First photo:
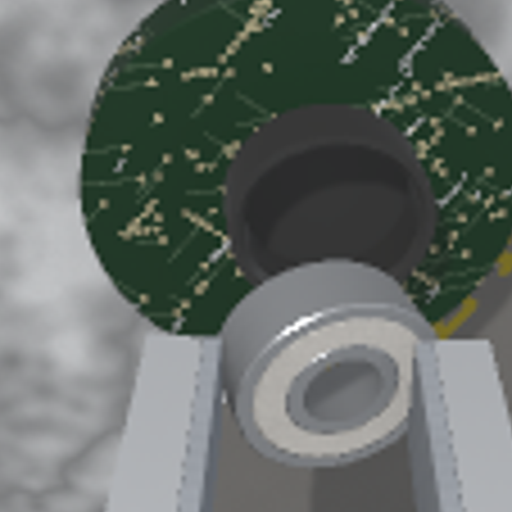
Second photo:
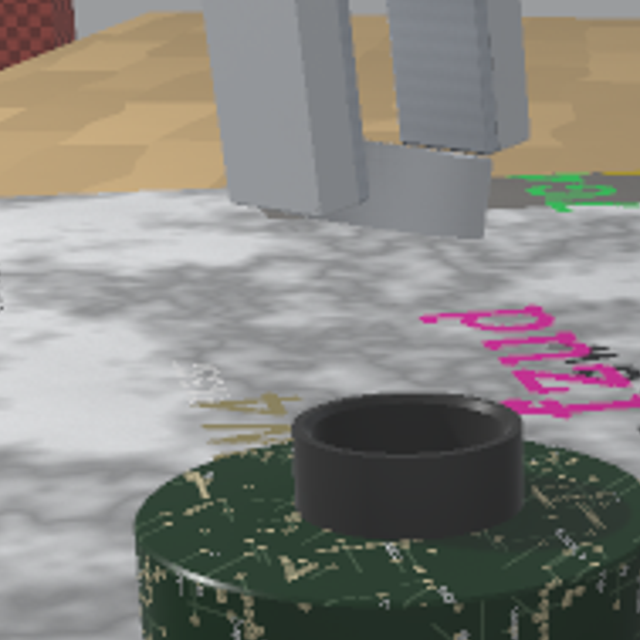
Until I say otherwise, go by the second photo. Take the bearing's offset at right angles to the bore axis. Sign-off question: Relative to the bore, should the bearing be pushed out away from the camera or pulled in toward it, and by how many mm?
Out away from the camera, 5 mm
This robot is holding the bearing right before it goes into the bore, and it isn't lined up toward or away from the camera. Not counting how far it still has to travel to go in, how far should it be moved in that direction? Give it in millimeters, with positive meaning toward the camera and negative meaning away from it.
-5 mm
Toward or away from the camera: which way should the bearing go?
Away from the camera
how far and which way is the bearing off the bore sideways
3 mm left
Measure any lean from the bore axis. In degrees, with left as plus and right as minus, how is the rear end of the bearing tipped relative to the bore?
-8.2°
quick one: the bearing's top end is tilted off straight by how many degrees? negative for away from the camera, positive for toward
-8.7°
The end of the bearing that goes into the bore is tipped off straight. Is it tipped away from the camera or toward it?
toward
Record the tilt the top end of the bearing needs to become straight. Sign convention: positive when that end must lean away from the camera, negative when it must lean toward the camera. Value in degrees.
-8.7°
